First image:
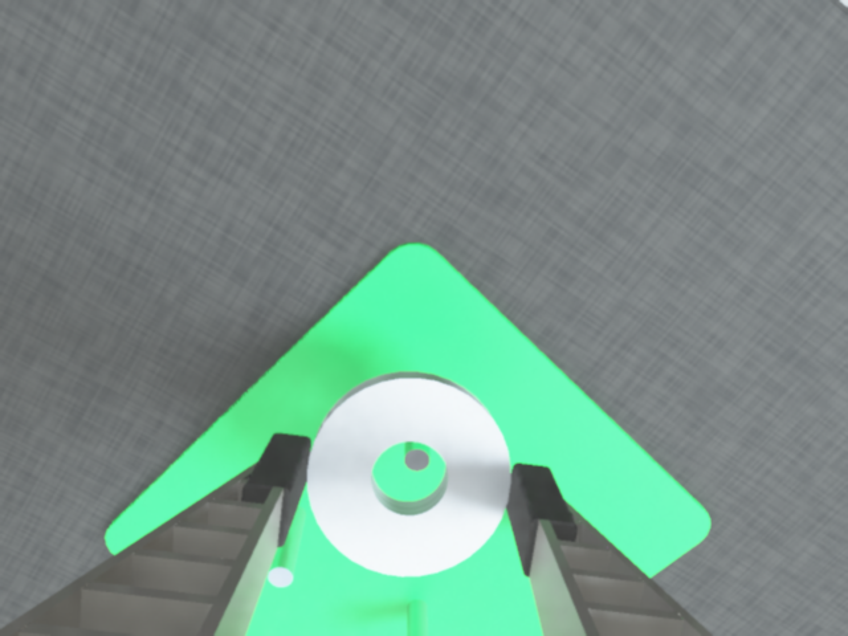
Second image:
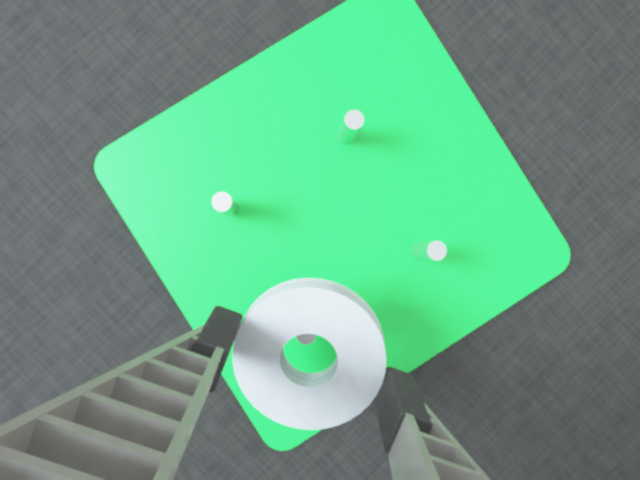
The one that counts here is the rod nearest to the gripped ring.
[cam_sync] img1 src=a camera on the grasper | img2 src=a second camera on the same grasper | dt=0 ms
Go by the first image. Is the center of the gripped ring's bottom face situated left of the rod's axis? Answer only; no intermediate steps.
yes
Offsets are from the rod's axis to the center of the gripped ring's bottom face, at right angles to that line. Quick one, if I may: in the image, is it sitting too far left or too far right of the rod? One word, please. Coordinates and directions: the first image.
left
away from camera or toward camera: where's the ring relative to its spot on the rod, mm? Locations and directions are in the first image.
toward camera, 2.9 mm
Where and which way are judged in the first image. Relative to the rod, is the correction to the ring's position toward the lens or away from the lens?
Away from the lens
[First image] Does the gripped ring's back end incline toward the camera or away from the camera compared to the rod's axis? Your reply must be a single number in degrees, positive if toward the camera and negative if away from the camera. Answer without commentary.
+16
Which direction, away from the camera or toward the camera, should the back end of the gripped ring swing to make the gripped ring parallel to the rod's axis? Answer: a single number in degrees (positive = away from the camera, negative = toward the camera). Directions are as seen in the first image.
+16
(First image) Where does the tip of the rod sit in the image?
(417, 460)
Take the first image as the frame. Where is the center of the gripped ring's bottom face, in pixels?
(408, 465)
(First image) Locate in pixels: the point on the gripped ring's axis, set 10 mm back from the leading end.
(409, 478)
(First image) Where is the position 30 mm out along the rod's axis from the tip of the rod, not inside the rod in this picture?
(417, 534)
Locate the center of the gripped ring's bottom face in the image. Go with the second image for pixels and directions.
(310, 347)
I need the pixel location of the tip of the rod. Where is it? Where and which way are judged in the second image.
(306, 334)
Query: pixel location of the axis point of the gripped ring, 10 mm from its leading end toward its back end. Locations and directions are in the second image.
(308, 360)
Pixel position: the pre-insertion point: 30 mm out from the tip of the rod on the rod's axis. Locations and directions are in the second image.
(308, 348)
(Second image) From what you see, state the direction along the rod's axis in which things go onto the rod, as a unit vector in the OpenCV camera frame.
[-0.05, 0.03, 1.00]
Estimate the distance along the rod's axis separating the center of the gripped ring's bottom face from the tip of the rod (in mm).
6.9 mm
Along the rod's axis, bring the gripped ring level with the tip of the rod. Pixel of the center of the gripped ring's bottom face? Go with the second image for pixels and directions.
(310, 344)
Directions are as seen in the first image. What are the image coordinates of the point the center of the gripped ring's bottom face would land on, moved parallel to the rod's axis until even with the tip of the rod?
(408, 450)
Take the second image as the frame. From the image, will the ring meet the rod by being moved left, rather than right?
Yes
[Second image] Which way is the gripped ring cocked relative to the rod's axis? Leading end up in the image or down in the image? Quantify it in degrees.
up, 15°
